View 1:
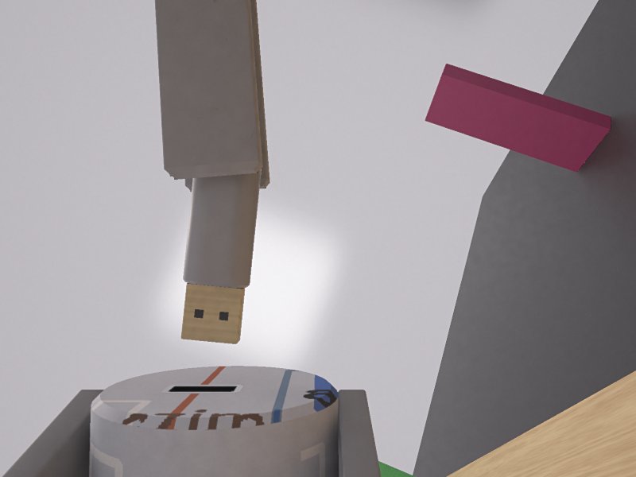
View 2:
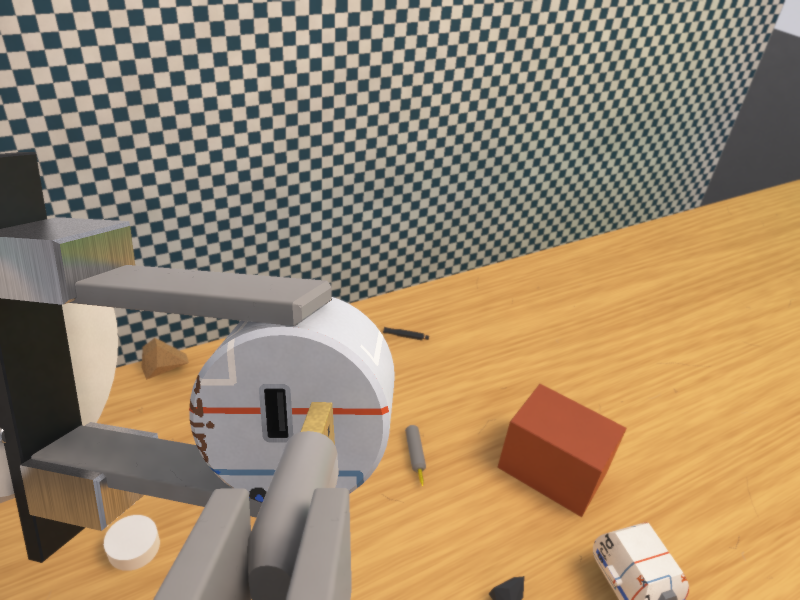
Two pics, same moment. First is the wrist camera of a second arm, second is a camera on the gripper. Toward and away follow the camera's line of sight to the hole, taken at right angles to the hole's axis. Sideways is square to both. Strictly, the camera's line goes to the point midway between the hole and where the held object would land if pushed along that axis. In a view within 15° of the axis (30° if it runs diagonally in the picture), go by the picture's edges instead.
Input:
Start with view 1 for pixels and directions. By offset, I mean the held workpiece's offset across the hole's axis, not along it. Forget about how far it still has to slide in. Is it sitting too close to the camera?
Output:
No

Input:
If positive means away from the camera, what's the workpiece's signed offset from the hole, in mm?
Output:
+12 mm

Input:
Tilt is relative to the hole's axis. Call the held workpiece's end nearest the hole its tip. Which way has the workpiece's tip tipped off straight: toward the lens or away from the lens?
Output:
Away from the lens, by 3.4°.

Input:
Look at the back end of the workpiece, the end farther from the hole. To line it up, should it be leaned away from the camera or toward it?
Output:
Away

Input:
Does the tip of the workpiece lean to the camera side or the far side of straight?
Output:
It leans to the far side, by 3.4°.

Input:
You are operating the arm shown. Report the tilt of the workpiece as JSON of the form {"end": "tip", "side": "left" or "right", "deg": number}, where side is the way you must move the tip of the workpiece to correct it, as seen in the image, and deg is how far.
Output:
{"end": "tip", "side": "right", "deg": 4.9}

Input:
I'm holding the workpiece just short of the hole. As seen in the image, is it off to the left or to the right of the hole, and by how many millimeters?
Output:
To the right, 1 mm
